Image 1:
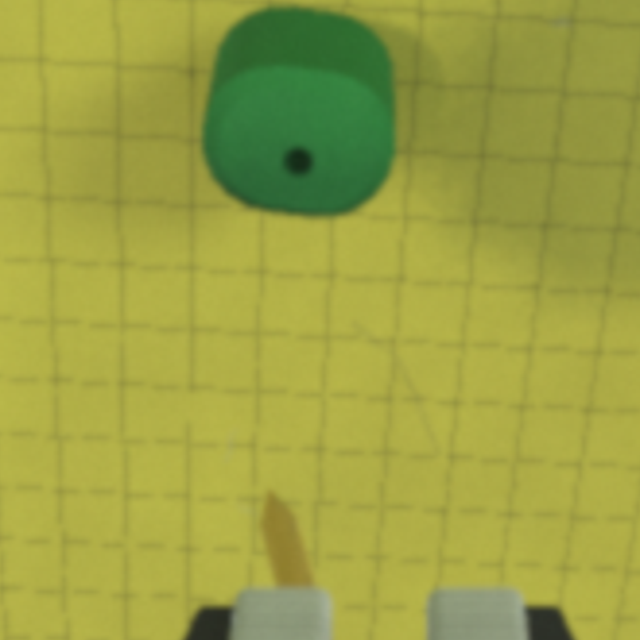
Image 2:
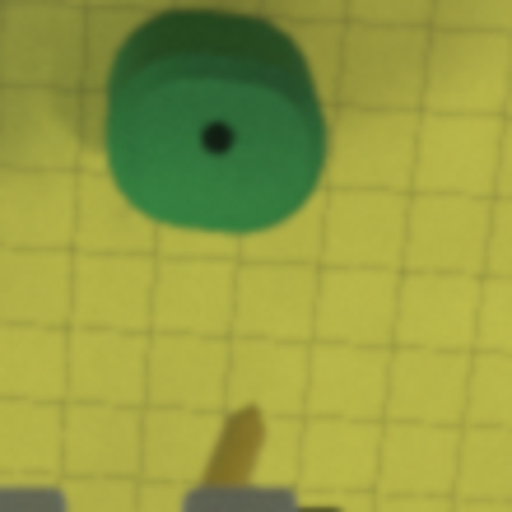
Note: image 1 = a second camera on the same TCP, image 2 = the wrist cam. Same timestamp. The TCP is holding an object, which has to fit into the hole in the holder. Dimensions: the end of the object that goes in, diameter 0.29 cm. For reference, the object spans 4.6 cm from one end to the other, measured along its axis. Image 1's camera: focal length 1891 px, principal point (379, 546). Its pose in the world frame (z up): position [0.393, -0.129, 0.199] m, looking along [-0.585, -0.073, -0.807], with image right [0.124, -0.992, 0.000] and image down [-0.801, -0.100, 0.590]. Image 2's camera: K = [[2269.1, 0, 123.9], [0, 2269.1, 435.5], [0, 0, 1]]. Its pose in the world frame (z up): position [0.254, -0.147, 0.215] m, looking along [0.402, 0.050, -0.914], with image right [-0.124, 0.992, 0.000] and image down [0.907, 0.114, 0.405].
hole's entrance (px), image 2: (217, 138)
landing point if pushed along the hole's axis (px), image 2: (218, 139)
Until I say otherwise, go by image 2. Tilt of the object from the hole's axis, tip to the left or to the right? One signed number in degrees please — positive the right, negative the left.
11.3
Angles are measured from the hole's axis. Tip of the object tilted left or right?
Right
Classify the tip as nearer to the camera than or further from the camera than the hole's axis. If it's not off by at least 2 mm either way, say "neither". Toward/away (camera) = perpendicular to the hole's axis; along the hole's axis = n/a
neither
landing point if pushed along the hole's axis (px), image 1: (297, 161)
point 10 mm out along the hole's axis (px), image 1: (295, 204)
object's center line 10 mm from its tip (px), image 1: (290, 568)
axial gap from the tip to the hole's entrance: 60.4 mm
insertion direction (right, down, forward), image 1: [0.00, -0.59, 0.81]
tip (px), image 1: (270, 491)
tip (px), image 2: (254, 405)
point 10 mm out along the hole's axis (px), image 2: (221, 172)
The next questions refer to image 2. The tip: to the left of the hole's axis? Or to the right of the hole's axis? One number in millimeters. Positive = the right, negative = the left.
0.1
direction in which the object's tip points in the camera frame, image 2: [0.20, -0.39, 0.90]
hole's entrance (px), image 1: (298, 161)
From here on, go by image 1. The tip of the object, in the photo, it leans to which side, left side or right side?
left
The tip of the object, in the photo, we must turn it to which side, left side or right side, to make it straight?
right
